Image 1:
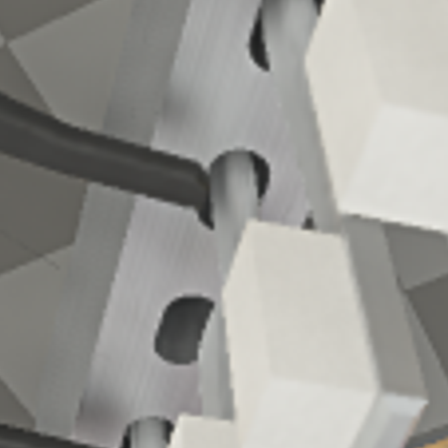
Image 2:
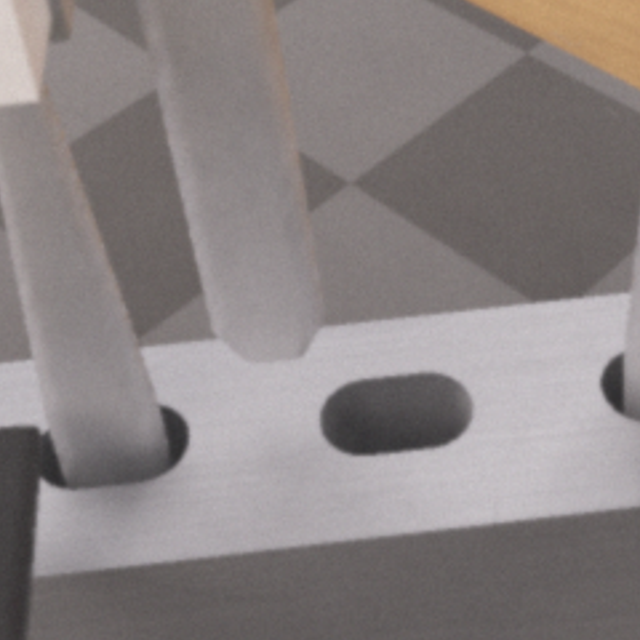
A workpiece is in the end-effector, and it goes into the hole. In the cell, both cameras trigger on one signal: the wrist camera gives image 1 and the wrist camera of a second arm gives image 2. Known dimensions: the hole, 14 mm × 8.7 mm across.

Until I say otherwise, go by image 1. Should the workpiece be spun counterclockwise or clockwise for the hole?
Counterclockwise
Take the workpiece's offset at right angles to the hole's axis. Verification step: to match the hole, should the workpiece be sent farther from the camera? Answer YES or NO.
YES
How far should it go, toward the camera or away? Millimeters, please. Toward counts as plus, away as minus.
-9 mm
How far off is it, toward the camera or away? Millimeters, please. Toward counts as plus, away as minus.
+9 mm
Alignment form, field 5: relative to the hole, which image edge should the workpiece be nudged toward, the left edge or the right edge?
Left edge
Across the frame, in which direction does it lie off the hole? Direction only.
right
